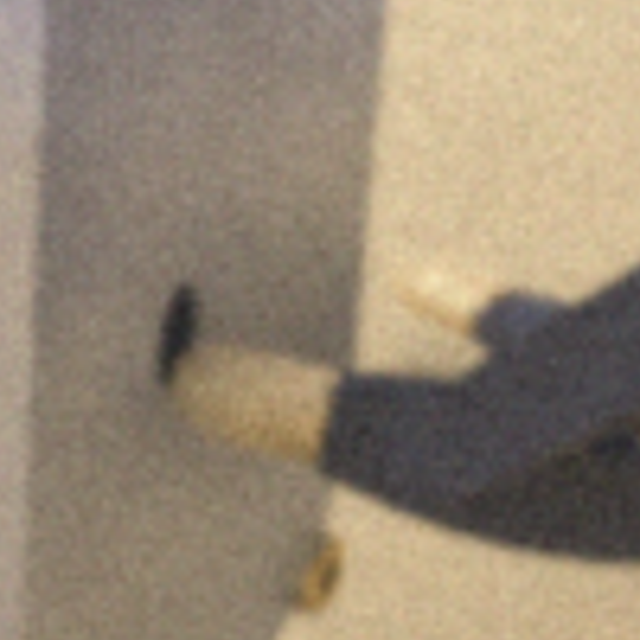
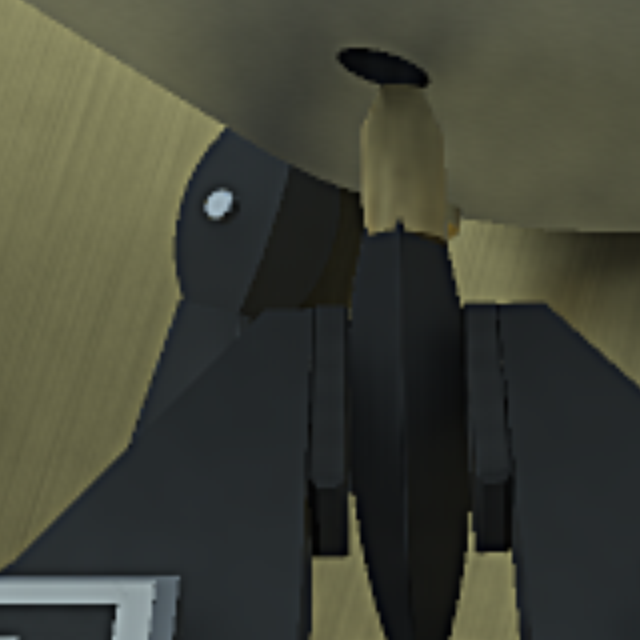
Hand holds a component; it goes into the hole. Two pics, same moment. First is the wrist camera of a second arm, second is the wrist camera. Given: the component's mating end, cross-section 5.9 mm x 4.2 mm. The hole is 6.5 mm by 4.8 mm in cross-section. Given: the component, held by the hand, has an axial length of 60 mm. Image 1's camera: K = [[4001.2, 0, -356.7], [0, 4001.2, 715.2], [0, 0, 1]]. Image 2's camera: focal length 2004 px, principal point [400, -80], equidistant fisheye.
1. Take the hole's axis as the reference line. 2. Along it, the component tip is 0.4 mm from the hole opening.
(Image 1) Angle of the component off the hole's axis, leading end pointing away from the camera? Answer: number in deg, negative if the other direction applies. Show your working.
If it were straight, the component would be seen about 67° from end-on
It's seen about 79° from end-on
Its tail end leans 79 - 67 = 12° further from the camera, so its leading end points nearer to the camera
=> -12

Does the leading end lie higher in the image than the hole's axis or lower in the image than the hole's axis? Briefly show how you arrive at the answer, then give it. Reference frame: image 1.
Leading end at [178, 380], hole at [177, 335]
Gap along the axis ≈ 0.4 mm
Pushed straight in, it lands at [172, 378]
Its miss has a component of 43.0 px toward the bottom of the picture
Scale that way ≈ 17.93 px/mm
Offset = 43.0 / 17.93 = 2.4 mm
=> lower

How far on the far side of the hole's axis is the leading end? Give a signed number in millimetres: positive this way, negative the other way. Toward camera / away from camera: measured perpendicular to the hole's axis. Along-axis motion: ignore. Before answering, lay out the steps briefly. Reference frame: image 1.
Image 1: leading end at [178, 380], hole at [177, 335]
Image 2: leading end at [401, 92], hole at [383, 69]
Let g be the gap along the axis, d the offset away from image 1's camera, and s the offset downward in image 1
s ≈ 2.4 mm
In image 1 it looks 0.8 mm out along the axis: 0.92 g + 0.39 d = 0.8
In image 2 it looks 1.2 mm across the axis (right is positive): 1.0 d + 0.06 s = 1.2
Solving: g = 0.4 mm, d = 1.1 mm
=> 1.1

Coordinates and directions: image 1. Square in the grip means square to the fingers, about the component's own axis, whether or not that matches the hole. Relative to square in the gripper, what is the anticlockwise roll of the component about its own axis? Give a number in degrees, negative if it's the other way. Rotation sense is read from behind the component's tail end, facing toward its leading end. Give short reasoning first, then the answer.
Across its leading end, its midline runs from [174, 405] to [183, 354]
Square in the fingers, that would run from [170, 408] to [186, 351]
So it's rolled about 30° anticlockwise
=> 30
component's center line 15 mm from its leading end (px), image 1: [437, 451]
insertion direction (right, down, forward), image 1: [-0.83, -0.29, 0.47]
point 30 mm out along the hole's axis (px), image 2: [284, 601]
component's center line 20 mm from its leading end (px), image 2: [412, 440]
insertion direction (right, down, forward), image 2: [0.17, -0.91, 0.39]
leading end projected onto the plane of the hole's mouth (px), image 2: [402, 86]

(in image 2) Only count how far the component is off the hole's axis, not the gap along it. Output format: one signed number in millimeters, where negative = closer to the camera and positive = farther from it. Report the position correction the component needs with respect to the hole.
-2.3

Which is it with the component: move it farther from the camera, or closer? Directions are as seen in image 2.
Move it closer to the camera, 2.3 mm.

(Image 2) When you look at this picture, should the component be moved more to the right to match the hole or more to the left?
left
